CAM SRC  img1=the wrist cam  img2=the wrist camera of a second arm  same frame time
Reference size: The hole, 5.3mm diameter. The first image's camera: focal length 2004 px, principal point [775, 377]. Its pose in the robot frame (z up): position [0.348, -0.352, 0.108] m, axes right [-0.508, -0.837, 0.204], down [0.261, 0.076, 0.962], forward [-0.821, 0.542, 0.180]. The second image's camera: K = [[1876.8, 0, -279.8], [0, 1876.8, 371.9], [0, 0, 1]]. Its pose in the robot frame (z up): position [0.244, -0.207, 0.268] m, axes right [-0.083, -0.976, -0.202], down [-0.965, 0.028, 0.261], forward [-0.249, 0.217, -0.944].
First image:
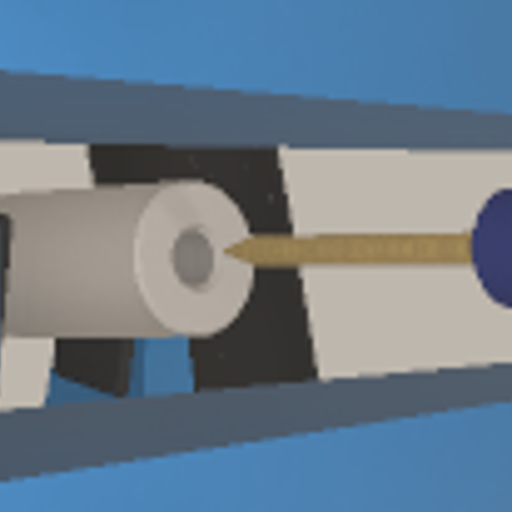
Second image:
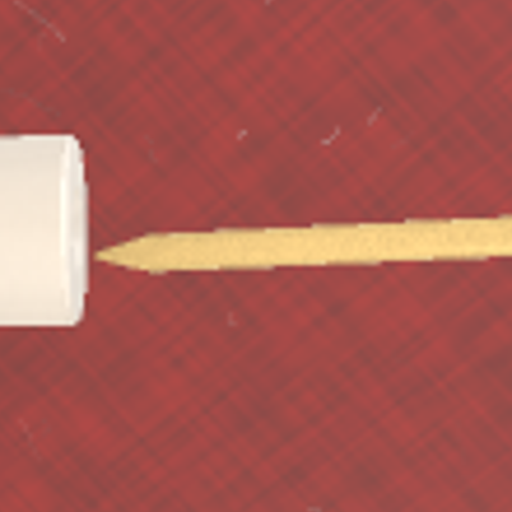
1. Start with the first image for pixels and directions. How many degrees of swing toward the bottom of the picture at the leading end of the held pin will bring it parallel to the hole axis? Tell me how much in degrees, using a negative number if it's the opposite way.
1

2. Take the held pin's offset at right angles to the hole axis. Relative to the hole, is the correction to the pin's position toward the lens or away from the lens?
Toward the lens

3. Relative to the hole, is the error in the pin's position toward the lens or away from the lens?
Away from the lens

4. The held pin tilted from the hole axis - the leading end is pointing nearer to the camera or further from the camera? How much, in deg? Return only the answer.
further, 1°
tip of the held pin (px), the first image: [224, 251]
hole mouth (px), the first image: [198, 258]
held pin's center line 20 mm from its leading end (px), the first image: [375, 249]
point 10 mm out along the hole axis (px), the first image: [273, 255]
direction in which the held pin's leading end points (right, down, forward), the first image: [-0.84, -0.03, 0.54]
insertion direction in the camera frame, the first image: [-0.85, 0.00, 0.53]
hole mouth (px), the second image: [77, 229]
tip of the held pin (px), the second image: [95, 255]
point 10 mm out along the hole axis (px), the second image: [208, 226]
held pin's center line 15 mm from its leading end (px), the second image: [294, 246]
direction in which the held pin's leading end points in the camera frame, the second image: [-0.95, 0.03, 0.32]
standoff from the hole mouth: 1.3 mm
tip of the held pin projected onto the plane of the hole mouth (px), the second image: [78, 256]
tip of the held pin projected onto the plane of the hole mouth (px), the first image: [214, 251]
